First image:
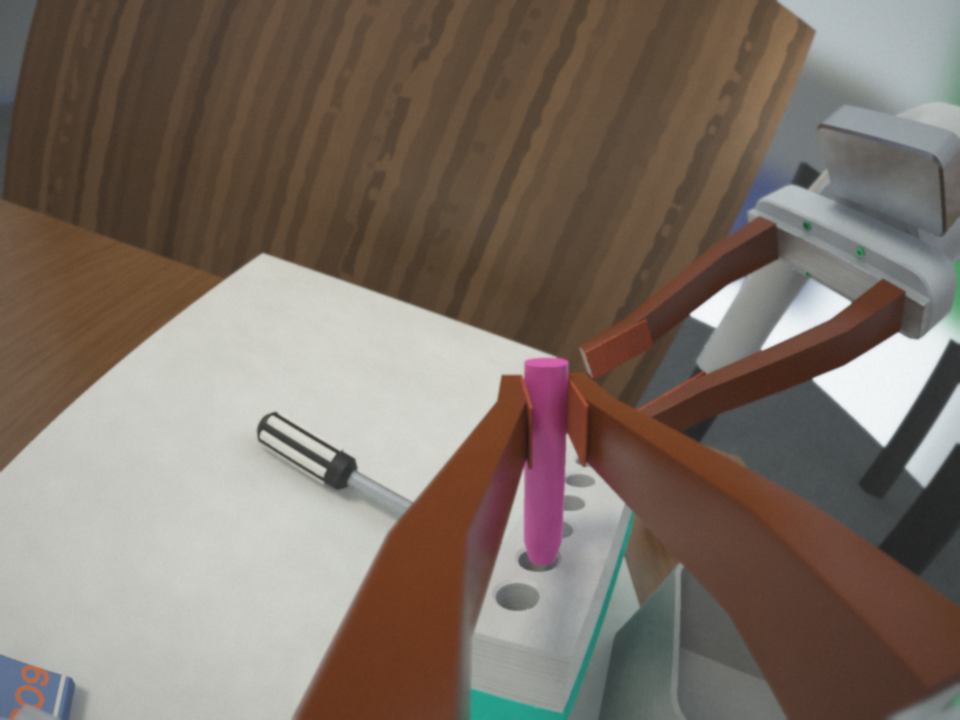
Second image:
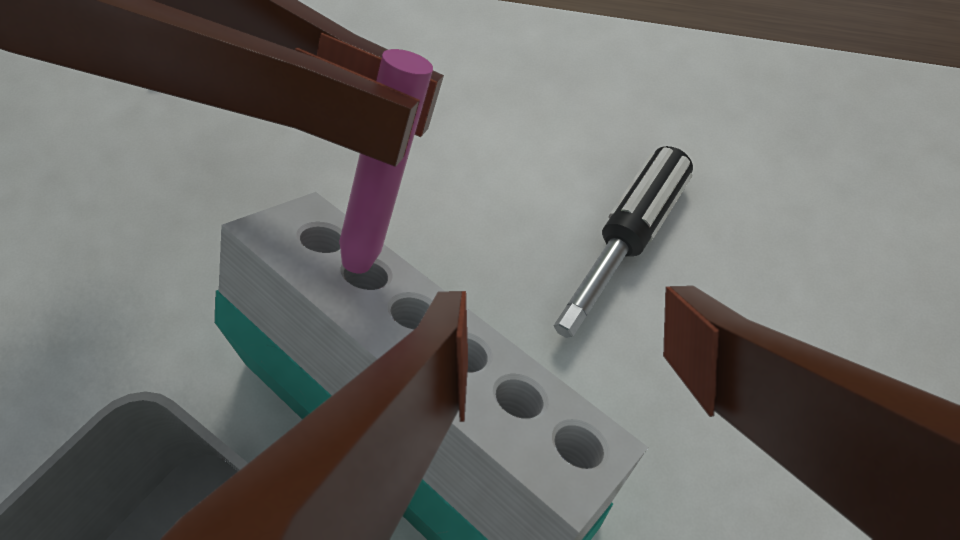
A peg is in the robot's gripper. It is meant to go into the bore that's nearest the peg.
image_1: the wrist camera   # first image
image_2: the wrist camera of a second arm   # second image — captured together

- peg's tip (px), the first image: [542, 558]
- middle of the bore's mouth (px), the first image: [538, 557]
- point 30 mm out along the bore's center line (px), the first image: [541, 476]
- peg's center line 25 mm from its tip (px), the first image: [544, 488]
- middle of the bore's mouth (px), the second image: [366, 272]
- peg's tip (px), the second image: [356, 263]
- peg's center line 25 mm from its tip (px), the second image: [374, 192]
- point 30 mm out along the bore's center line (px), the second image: [385, 186]
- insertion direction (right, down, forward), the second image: [-0.26, 0.76, 0.60]
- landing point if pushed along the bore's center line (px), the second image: [354, 269]
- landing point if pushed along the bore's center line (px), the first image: [541, 563]
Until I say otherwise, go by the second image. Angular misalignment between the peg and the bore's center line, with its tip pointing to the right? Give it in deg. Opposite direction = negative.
-2
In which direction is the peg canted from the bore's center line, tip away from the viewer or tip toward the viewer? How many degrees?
0°
